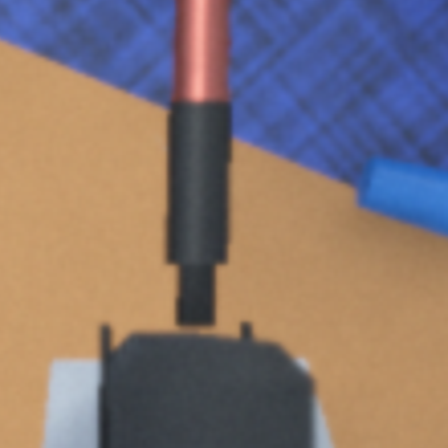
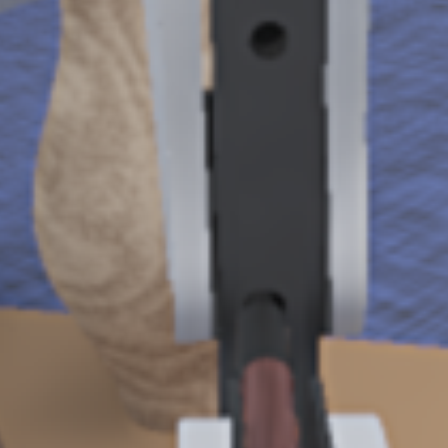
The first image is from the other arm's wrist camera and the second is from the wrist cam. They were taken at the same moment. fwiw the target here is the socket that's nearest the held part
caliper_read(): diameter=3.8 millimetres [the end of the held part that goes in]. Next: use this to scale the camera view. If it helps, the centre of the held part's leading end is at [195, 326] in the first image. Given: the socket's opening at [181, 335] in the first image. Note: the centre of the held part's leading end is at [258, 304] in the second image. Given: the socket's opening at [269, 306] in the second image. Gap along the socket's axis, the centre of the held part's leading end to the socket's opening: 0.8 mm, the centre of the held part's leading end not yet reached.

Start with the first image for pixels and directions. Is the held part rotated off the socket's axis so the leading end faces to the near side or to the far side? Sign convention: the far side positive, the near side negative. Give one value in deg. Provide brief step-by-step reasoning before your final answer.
If it were straight, the held part would be seen about 90° from end-on
It's seen about 88° from end-on
Its rear end leans 90 - 88 = 2° to the near side, so its leading end points to the far side
Answer: 2

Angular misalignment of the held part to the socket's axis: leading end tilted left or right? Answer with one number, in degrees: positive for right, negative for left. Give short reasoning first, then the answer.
Leading end at [195, 326]
20 mm back along its center line: [200, 114]
If it were straight, that would be at [193, 115]
The difference has a component of 6.2 px right
At about 10.6 px/mm, that's 6.2 / 10.6 = 0.6 mm
Its rear end leans asin(0.6 / 20) = 2° that way, so its leading end points left
Answer: -2

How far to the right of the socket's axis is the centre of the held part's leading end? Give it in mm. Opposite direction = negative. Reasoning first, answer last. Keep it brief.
Leading end at [195, 326], socket at [181, 335]
Gap along the axis ≈ 0.8 mm
Pushed straight in, it lands at [195, 335]
Its miss has a component of 14.0 px right
Scale that way ≈ 10.43 px/mm
Offset = 14.0 / 10.43 = 1.3 mm
Answer: 1.3

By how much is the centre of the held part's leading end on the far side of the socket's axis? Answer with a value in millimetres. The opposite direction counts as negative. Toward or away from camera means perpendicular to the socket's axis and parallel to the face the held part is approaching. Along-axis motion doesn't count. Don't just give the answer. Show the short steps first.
The first image: leading end at [195, 326], socket at [181, 335]
The second image: leading end at [258, 304], socket at [269, 306]
Let g be the gap along the axis, d the offset away from the first image's camera, and s the offset to the right in the first image
s ≈ 1.3 mm
In the first image it looks 0.8 mm out along the axis: 1.0 g + 0.01 d = 0.8
In the second image it looks -0.5 mm out along the axis: 0.45 g + 0.87 d - 0.18 s = -0.5
Solving: g = 0.8 mm, d = -0.7 mm
Answer: -0.7
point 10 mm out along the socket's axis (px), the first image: [180, 231]
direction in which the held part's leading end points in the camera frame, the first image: [-0.02, 1.00, 0.09]
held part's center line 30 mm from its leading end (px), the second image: [270, 428]
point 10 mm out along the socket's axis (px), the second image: [275, 345]
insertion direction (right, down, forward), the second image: [-0.05, -0.54, 0.84]
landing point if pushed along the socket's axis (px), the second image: [258, 301]
